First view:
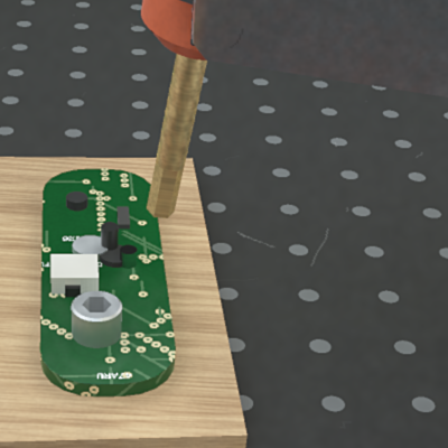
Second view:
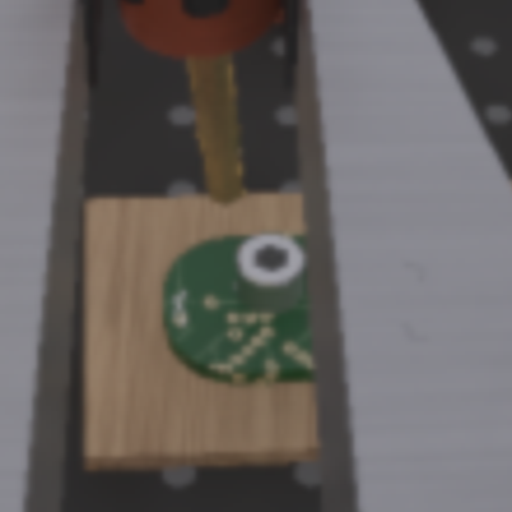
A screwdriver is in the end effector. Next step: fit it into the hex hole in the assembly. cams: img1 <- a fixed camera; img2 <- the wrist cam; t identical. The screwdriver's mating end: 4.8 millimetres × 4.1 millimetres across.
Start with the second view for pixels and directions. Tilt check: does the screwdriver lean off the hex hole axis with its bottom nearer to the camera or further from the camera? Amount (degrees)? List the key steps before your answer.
If it were straight, the screwdriver would be seen about 44° from end-on
It's seen about 37° from end-on
Its rear end leans 44 - 37 = 7° nearer to the camera, so its bottom points further from the camera
=> further, 7 degrees

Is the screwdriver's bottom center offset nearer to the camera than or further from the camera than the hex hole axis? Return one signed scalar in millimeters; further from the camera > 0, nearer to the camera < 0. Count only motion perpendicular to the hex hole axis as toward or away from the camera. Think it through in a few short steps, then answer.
The second view: bottom at [226, 192], hex hole at [271, 258]
The first view: bottom at [160, 211], hex hole at [96, 304]
Let g be the gap along the axis, d the offset away from the second view's camera, and s the offset to the right in the second view
s ≈ -6.2 mm
In the second view it looks 7.9 mm out along the axis: 0.66 g + 0.75 d + 0.02 s = 7.9
In the first view it looks 10.7 mm across the axis (right is positive): -1.0 d + 0.07 s = 10.7
Solving: g = 24.8 mm, d = -11.1 mm
=> -11.1

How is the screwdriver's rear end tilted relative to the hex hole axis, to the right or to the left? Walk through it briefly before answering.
Bottom at [226, 192]
30 mm back along its center line: [205, 30]
If it were straight, that would be at [230, 6]
The difference has a component of 23.7 px to the left
At about 9.13 px/mm, that's 23.7 / 9.13 = 2.6 mm
Its rear end leans asin(2.6 / 30) = 5° that way, so its bottom points to the right
=> left

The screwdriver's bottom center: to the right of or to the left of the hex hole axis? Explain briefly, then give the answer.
Bottom at [226, 192], hex hole at [271, 258]
Gap along the axis ≈ 24.9 mm
Pushed straight in, it lands at [223, 317]
Its miss has a component of 44.9 px to the left
Scale that way ≈ 7.29 px/mm
Offset = 44.9 / 7.29 = 6.2 mm
=> left
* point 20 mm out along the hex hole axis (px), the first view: [96, 213]
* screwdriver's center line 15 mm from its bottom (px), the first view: [175, 137]
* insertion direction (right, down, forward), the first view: [-0.07, 0.77, 0.63]
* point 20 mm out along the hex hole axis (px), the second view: [276, 158]
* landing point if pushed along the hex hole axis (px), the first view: [155, 327]
